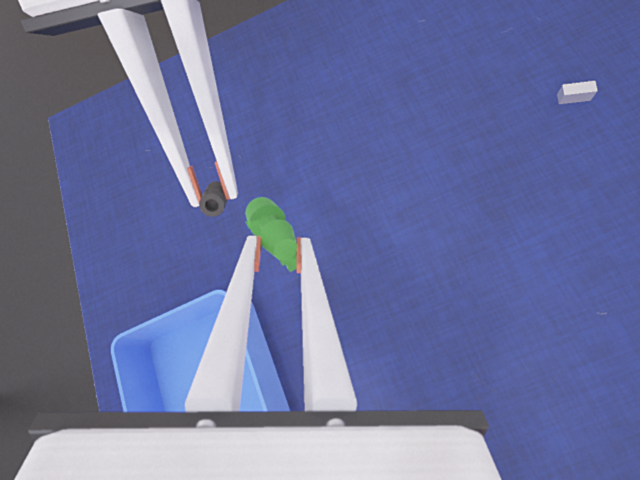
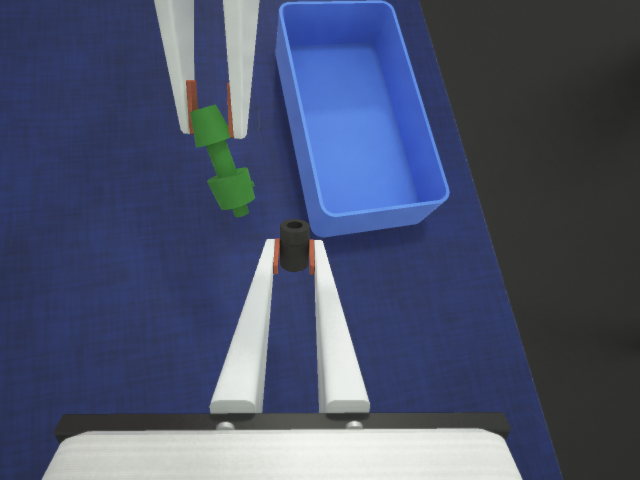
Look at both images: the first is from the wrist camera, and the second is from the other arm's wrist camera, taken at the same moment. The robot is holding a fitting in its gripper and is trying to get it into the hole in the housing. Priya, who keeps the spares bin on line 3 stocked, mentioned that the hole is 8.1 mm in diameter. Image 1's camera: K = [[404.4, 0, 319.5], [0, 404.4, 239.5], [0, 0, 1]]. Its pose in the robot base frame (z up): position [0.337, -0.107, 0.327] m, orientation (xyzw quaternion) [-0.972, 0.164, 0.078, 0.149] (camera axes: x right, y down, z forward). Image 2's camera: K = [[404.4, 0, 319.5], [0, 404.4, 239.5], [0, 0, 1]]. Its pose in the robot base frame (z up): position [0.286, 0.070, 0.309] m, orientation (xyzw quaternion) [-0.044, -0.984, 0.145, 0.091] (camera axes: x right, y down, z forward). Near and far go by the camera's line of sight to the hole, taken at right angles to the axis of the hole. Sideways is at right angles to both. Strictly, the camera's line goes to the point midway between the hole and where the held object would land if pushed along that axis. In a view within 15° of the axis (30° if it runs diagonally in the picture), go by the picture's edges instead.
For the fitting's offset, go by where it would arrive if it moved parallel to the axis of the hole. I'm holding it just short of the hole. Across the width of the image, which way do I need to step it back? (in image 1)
To the left.
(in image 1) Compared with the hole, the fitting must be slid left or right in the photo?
Left
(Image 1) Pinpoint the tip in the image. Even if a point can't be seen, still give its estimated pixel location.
(258, 207)
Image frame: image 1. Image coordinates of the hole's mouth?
(211, 205)
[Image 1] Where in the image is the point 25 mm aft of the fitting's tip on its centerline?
(269, 225)
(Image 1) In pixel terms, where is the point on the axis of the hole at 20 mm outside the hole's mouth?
(205, 219)
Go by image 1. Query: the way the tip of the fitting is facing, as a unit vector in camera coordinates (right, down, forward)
[-0.38, -0.45, 0.81]
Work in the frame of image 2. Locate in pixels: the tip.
(242, 214)
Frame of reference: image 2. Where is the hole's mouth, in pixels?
(294, 225)
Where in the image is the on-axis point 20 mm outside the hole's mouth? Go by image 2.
(295, 187)
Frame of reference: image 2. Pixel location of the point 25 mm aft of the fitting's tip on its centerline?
(224, 167)
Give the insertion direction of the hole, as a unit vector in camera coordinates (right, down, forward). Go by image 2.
[-0.04, 0.88, 0.47]
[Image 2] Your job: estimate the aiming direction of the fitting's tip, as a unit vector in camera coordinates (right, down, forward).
[0.27, 0.89, 0.37]
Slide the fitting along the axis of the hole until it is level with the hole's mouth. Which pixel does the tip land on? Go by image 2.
(242, 218)
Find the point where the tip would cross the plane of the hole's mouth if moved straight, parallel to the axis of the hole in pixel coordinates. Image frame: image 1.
(258, 205)
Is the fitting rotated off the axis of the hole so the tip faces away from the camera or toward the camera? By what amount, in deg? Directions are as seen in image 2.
7.4° toward
